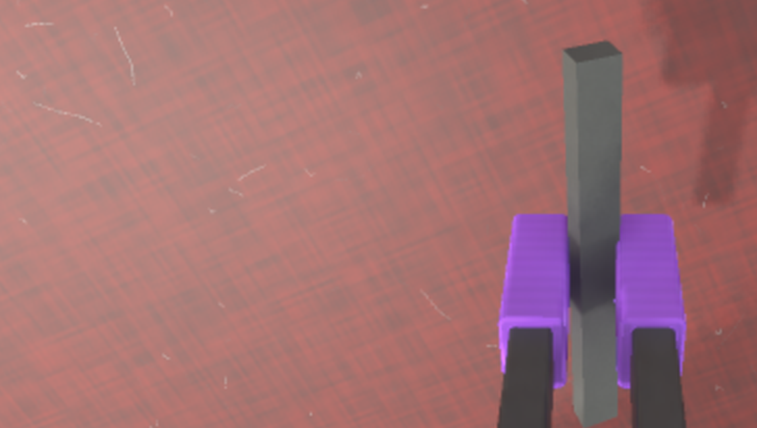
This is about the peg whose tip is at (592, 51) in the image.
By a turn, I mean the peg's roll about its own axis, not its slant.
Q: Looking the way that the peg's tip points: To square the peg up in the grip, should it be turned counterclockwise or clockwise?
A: counterclockwise
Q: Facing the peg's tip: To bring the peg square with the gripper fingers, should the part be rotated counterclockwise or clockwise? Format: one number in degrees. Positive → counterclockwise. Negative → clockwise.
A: -24
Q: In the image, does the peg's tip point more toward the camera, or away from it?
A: toward
